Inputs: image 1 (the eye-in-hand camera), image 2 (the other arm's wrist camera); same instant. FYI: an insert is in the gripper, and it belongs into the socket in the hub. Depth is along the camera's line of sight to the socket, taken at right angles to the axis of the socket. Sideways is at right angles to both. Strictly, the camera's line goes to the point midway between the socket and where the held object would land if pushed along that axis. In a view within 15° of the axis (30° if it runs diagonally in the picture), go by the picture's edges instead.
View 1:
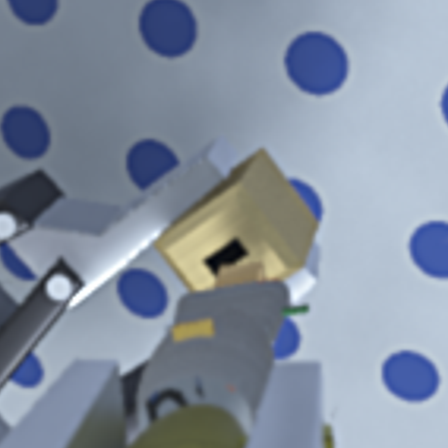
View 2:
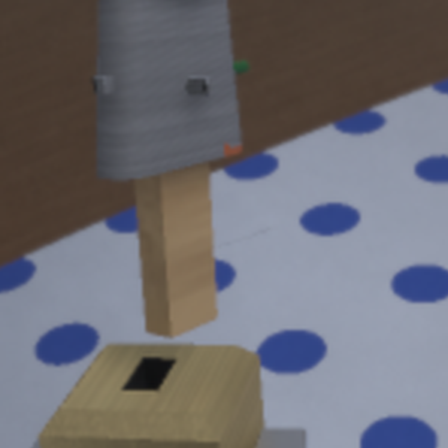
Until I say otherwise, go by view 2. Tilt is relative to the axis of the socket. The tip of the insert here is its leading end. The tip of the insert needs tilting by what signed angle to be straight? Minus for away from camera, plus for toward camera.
-4.8°
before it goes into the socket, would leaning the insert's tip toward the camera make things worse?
yes
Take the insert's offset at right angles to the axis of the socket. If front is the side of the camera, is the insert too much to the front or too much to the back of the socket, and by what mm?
Too much to the back, 1 mm.
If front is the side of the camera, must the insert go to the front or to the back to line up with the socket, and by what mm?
To the front, 1 mm.
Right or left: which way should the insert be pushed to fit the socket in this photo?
It should be pushed to the left.
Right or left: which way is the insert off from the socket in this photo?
It's off to the right.
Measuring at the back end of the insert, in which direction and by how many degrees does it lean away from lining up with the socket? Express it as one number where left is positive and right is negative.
-1.6°
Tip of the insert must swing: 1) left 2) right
2
